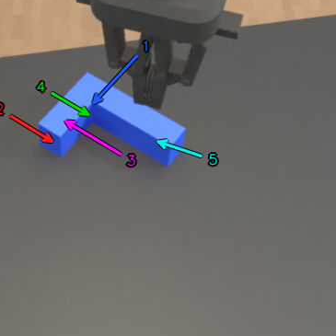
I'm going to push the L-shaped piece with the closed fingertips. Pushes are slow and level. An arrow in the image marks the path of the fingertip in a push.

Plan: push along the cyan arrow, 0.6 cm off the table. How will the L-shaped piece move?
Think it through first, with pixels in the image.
The push goes from [200, 155] to [158, 141].
In the image, it goes mostly left.
The center of mass is at [108, 120]. Projected to the push's height, it's at [107, 126].
The push's line passes through the center of mass.
Pushing left, through the center of mass, slides it with almost no turn.
Answer: It slides along with almost no turn.
